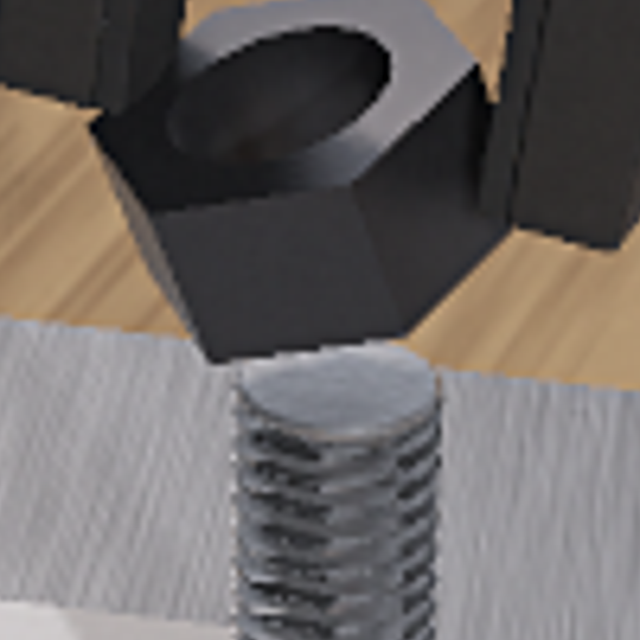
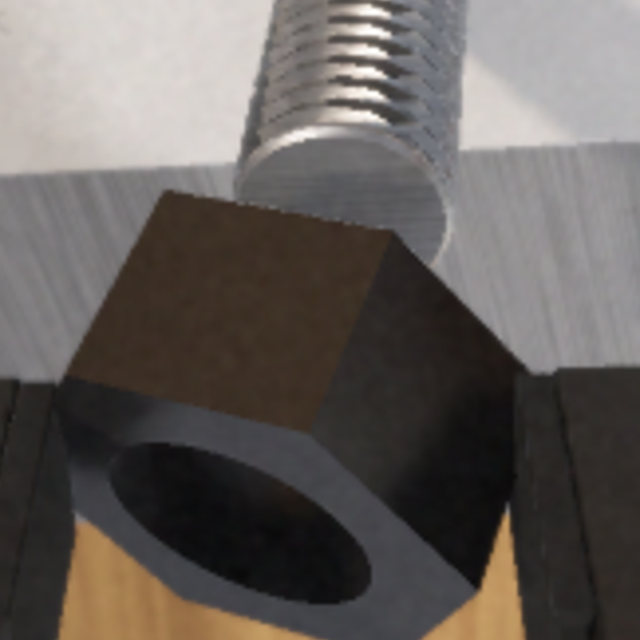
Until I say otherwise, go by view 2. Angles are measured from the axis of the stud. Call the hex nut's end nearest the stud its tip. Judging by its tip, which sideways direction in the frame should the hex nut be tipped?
Left

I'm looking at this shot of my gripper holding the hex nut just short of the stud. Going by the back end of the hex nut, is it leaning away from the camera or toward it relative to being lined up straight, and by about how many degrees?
Away from the camera, 15°
